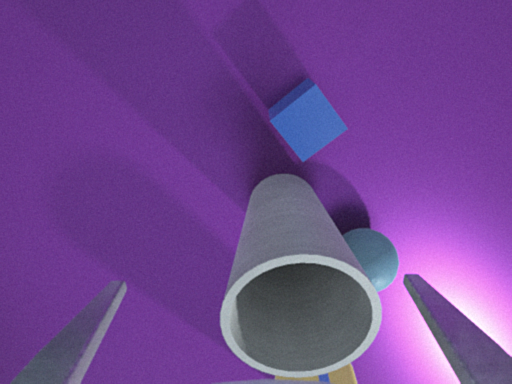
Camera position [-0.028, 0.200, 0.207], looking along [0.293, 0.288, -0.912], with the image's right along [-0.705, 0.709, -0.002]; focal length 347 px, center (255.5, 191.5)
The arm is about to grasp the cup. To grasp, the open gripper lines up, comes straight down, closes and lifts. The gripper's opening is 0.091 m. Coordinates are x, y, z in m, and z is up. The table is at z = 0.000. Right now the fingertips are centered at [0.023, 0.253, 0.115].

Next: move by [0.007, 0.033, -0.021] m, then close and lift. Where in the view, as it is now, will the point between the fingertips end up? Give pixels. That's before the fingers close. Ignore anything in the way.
[305, 303]

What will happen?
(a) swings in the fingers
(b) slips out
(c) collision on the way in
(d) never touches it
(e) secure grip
e

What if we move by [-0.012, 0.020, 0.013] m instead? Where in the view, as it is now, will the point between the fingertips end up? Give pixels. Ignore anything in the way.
[340, 323]

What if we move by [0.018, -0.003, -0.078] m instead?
[233, 204]

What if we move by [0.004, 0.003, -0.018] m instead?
[261, 261]
